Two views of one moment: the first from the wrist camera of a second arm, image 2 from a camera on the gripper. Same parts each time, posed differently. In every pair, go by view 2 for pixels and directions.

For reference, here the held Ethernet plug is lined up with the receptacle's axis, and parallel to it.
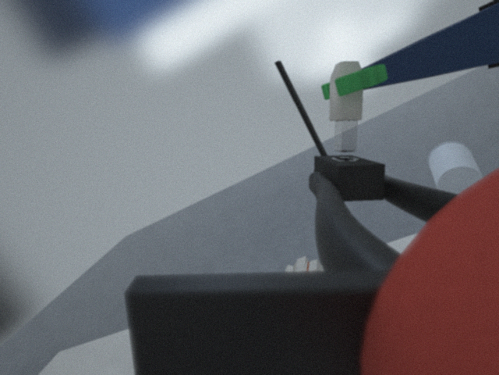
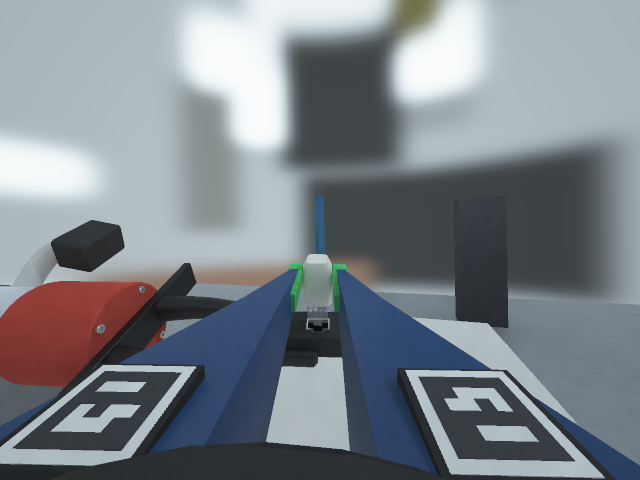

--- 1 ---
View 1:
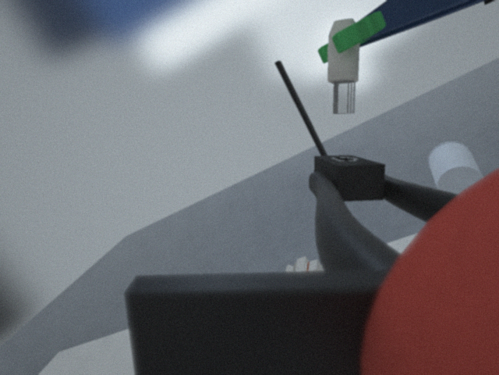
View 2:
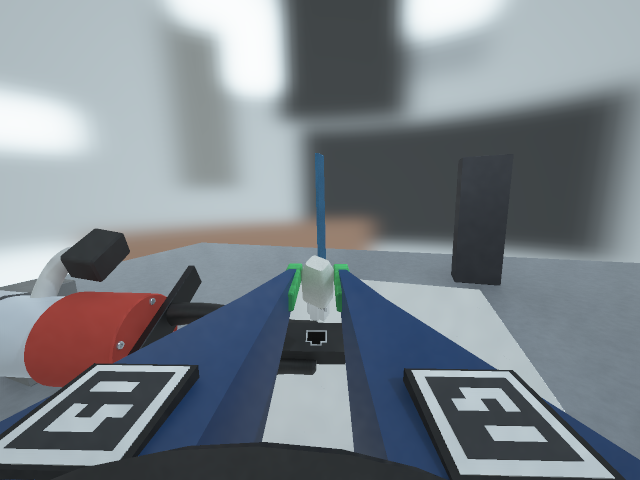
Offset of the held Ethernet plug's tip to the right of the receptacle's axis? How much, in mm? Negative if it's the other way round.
+1.5
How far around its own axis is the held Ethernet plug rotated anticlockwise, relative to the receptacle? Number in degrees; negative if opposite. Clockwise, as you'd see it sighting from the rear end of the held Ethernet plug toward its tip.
-29
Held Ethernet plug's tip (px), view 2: (318, 313)
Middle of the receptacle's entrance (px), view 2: (316, 336)

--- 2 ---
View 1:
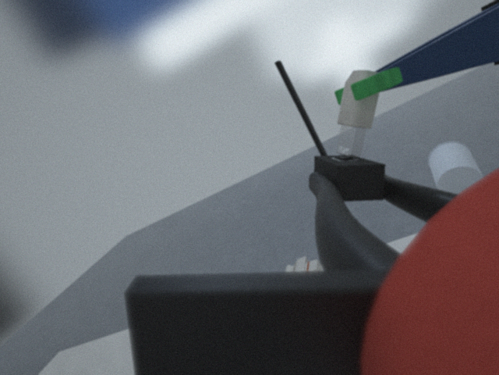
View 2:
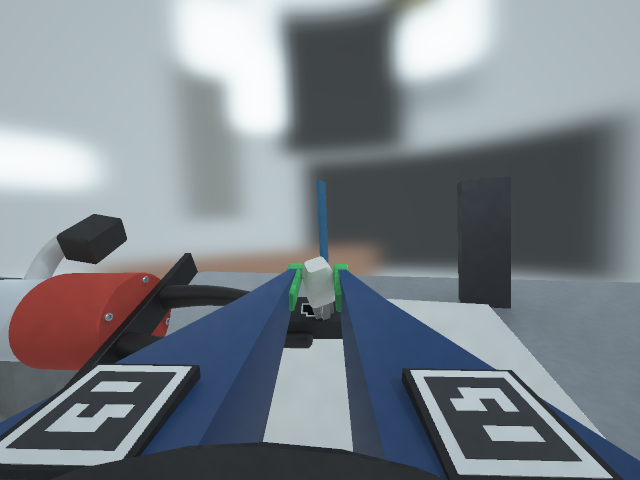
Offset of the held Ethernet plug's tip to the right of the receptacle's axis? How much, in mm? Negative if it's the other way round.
+6.9
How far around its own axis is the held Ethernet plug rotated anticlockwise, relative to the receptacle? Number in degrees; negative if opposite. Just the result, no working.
+21
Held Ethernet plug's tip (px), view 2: (323, 312)
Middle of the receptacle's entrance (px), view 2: (312, 308)

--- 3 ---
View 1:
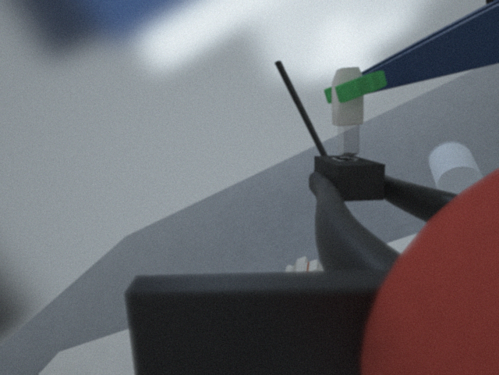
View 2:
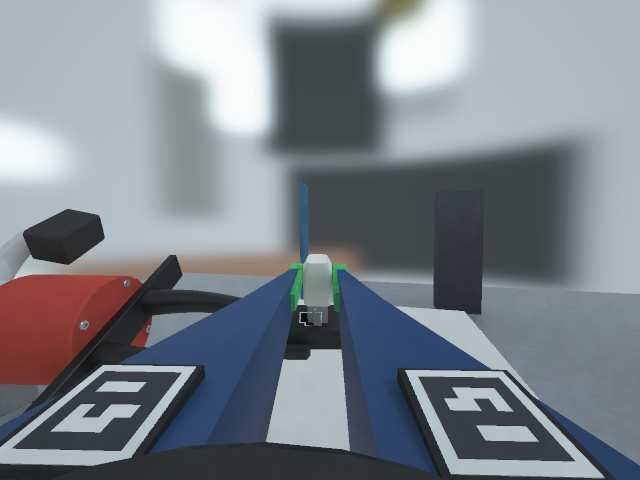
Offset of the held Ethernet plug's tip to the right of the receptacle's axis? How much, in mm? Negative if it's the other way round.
+4.4
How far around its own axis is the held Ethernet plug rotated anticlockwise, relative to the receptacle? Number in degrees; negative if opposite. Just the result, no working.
-3
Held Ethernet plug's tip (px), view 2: (318, 318)
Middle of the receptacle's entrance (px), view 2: (310, 317)
